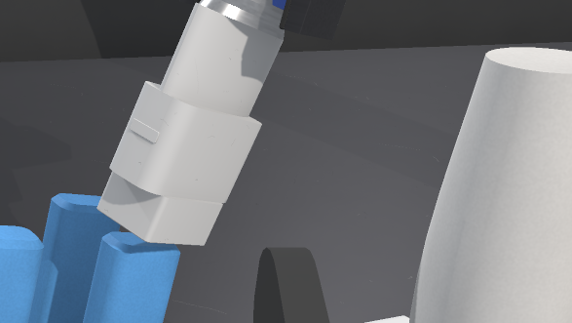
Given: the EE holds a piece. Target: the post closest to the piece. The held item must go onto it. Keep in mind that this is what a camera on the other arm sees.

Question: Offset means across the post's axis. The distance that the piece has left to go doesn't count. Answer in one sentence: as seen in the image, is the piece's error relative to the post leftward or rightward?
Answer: Its error is rightward.
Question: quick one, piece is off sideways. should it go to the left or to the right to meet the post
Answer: to the left
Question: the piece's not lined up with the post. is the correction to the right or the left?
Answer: to the left
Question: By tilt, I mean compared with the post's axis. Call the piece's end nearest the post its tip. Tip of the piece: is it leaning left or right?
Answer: Left.
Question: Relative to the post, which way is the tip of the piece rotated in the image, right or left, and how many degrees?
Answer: Left, 10 degrees
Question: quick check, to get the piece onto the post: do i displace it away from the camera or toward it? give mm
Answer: away from the camera, 2.4 mm
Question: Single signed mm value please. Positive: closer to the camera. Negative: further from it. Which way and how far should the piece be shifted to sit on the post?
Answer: -2.4
